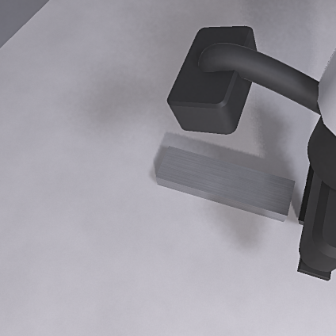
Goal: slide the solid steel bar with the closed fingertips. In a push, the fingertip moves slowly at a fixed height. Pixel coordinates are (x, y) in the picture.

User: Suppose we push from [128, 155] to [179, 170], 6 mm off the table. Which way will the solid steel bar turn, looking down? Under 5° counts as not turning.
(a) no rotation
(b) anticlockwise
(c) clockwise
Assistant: a
